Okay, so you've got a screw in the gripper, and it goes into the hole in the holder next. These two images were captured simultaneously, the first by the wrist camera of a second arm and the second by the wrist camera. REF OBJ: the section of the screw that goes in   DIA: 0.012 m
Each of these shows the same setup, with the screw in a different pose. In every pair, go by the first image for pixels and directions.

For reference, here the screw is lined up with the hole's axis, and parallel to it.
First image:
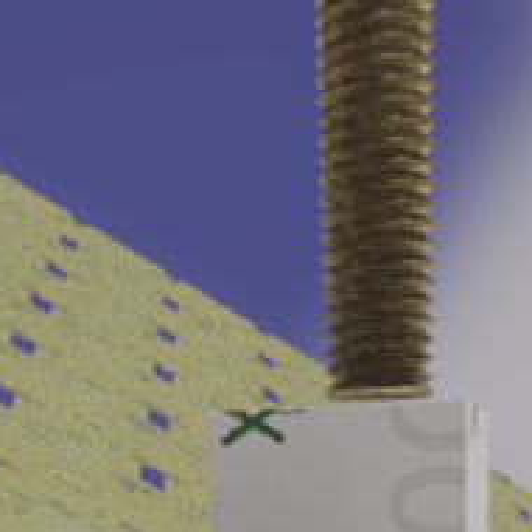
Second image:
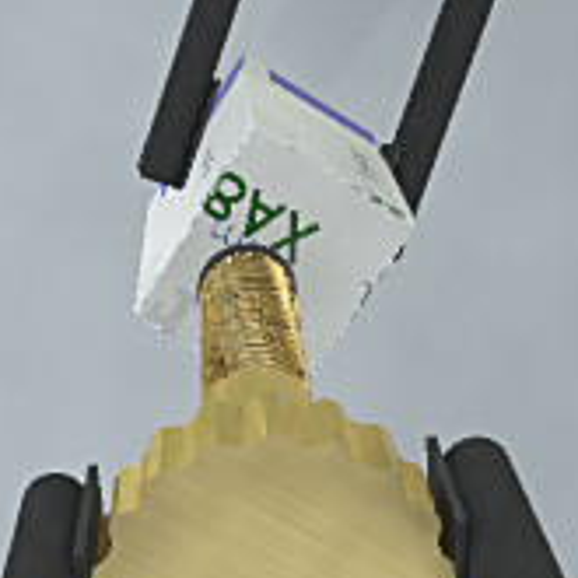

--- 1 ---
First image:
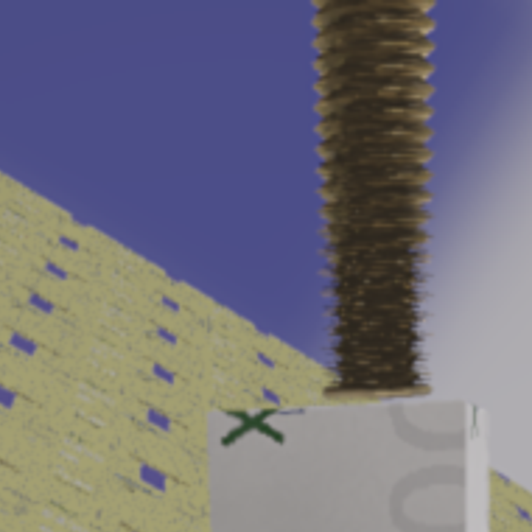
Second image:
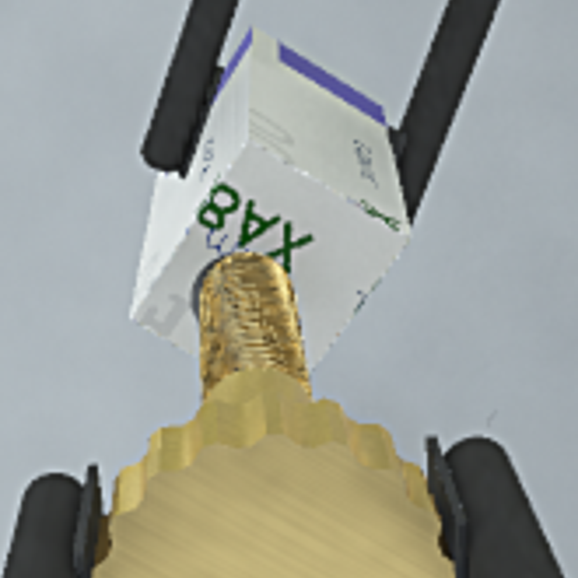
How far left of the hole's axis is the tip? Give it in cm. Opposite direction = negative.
0.02

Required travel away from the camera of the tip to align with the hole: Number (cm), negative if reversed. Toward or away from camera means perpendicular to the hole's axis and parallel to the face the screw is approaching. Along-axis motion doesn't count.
0.15

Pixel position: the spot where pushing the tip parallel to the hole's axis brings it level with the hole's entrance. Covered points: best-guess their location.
x=377, y=411

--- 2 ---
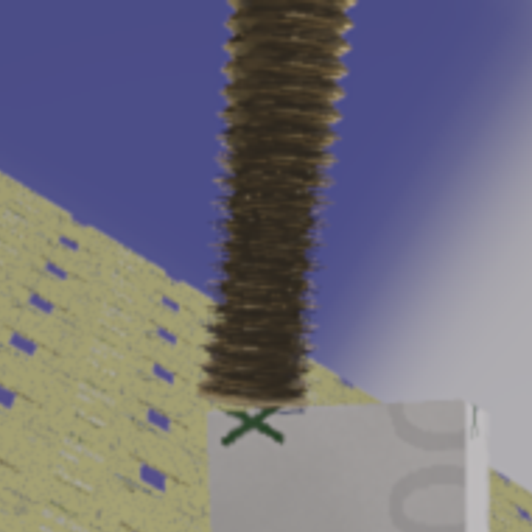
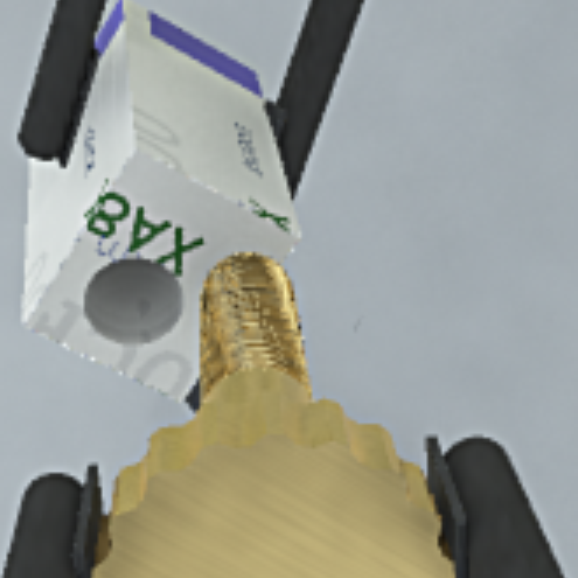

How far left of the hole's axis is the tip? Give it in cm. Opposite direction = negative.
1.31

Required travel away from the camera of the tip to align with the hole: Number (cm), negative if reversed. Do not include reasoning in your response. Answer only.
0.60

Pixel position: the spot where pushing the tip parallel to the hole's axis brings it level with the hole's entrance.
x=253, y=414

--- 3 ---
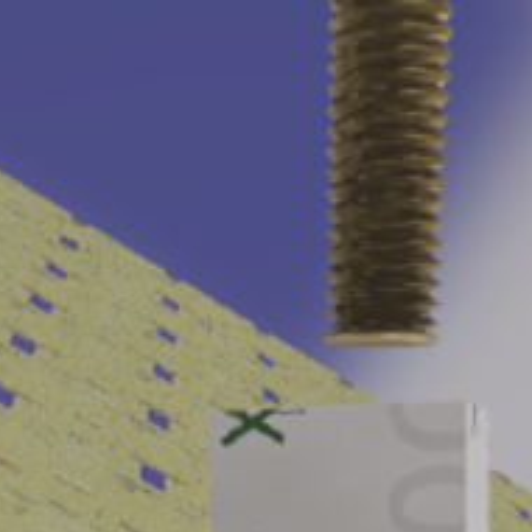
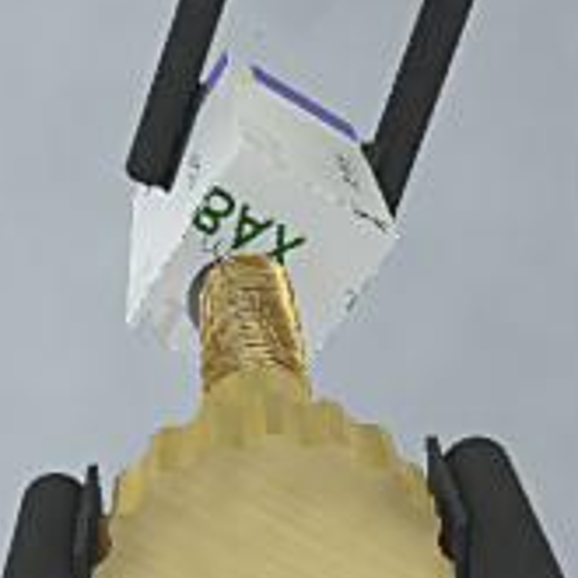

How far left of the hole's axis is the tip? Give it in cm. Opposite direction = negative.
-0.03

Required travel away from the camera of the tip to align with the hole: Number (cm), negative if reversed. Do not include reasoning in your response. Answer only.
0.37

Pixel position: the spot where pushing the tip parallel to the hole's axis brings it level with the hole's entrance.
x=382, y=410
